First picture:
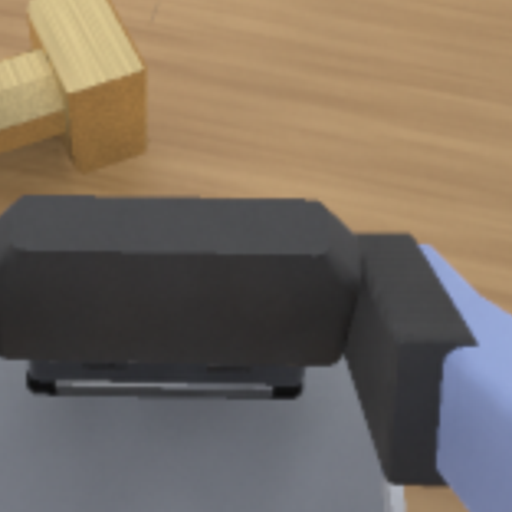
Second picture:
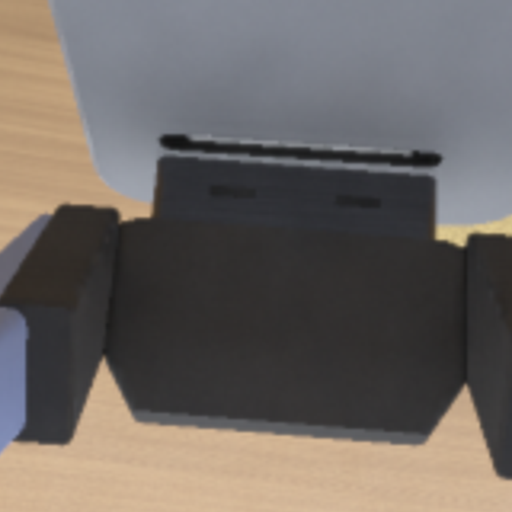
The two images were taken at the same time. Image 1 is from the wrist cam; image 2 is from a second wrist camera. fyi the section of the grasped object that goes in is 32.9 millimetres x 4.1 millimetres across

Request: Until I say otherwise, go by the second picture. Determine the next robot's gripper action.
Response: It's lined up and straight, so guide it straight in.
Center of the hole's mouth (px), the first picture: (164, 379)
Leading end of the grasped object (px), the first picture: (166, 368)
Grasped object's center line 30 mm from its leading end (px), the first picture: (169, 226)
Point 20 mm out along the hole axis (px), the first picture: (164, 292)
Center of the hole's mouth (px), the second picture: (299, 151)
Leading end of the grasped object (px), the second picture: (296, 171)
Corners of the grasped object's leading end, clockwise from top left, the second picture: (157, 153), (438, 174), (433, 188), (159, 167)
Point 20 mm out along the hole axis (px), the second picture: (290, 313)
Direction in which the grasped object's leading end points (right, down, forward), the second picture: [0.08, -0.91, 0.40]
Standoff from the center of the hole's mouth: 2.5 mm
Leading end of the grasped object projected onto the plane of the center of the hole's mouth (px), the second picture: (297, 151)
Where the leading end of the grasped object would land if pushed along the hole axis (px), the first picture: (166, 378)
